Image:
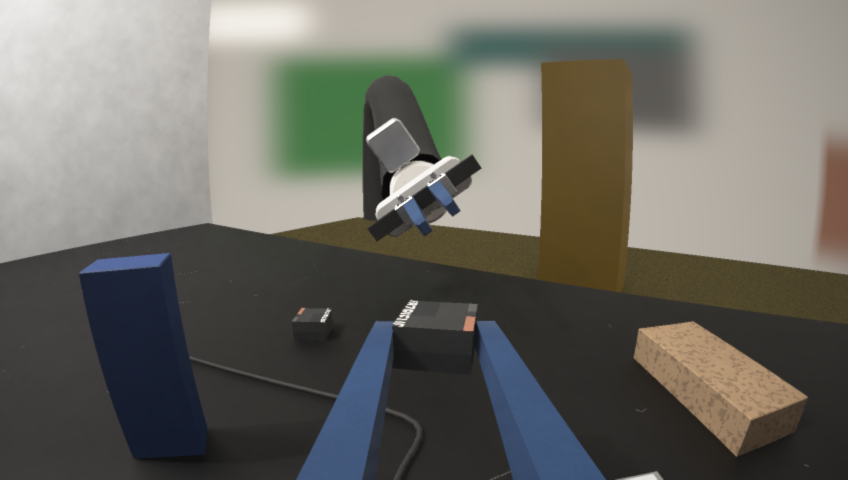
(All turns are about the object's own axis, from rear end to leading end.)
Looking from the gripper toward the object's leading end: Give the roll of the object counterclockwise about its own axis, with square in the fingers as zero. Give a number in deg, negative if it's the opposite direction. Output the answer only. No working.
-1
